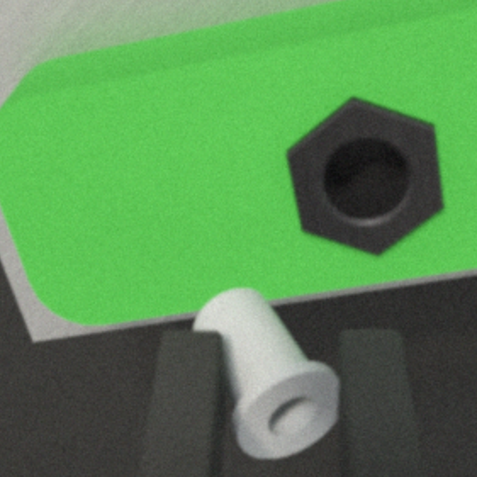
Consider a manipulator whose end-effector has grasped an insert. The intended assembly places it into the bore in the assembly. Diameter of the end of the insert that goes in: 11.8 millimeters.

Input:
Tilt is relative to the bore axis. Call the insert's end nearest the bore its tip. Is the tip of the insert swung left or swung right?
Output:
It's swung left.

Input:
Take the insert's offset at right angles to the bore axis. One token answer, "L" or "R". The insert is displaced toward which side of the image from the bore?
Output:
L

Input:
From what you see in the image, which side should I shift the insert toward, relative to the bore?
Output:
The right

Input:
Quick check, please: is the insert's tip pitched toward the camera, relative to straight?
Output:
Yes

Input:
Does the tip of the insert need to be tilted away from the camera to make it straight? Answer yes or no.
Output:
yes

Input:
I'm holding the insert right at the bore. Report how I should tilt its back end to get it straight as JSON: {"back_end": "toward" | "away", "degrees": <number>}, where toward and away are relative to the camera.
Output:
{"back_end": "toward", "degrees": 11}

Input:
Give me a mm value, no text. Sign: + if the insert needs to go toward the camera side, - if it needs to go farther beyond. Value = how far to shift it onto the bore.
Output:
18.3

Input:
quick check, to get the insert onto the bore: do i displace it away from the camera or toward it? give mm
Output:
toward the camera, 18.3 mm

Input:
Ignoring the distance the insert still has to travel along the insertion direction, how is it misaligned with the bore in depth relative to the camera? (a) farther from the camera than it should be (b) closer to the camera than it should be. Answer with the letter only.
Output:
a
